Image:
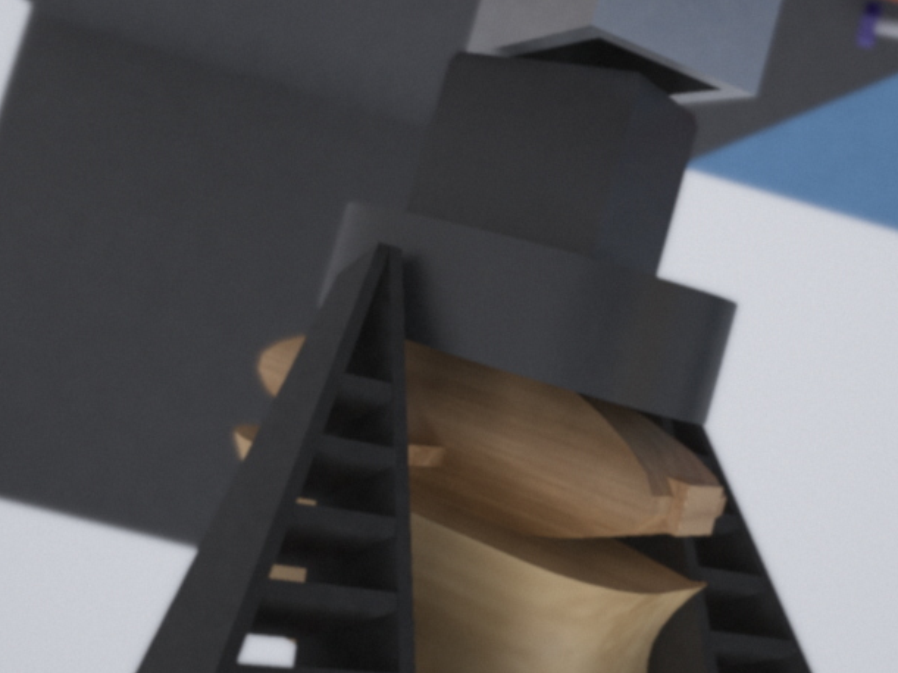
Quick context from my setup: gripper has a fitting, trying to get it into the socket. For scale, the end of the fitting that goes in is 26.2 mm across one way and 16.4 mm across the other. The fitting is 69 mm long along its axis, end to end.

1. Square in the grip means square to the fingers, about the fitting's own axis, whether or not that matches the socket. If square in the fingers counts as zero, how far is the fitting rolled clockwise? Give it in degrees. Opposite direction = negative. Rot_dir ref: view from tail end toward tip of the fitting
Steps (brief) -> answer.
Across its tip, its midline runs from (493, 71) to (668, 95)
Square in the fingers, that would run from (523, 86) to (638, 78)
So it's rolled about 26° clockwise
Answer: 26
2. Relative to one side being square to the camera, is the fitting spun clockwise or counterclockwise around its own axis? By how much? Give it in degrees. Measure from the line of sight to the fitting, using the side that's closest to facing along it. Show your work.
Across its tip, its midline runs from (493, 71) to (668, 95)
Square to the camera, that would run from (476, 55) to (676, 110)
So it's rolled about 33° counterclockwise
Answer: 33 deg counterclockwise
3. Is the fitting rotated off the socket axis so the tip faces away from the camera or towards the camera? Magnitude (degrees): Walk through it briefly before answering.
Tip at (576, 82)
50 mm back along its center line: (462, 489)
If it were straight, that would be at (463, 490)
The difference has a component of 0.7 px away from the camera
At about 1.35 px/mm, that's 0.7 / 1.35 = 0.5 mm
Its tail end leans asin(0.5 / 50) = 1° that way, so its tip points towards the camera
Answer: 1 deg towards
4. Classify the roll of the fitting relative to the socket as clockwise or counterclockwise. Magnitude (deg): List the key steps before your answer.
Across its tip, its midline runs from (493, 71) to (668, 95)
Matched to the socket, that would run from (529, 88) to (631, 75)
So it's rolled about 30° clockwise
Answer: 30 deg clockwise
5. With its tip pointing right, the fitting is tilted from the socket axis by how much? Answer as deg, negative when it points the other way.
0
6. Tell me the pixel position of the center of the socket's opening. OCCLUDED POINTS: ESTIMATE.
(600, 73)
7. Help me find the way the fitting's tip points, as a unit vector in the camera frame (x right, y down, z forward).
[0.27, -0.96, 0.06]
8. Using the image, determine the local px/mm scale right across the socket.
8.3
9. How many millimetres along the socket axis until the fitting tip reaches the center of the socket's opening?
1.8 mm
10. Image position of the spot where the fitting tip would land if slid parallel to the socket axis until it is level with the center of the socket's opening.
(580, 68)
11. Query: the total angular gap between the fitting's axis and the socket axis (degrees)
1
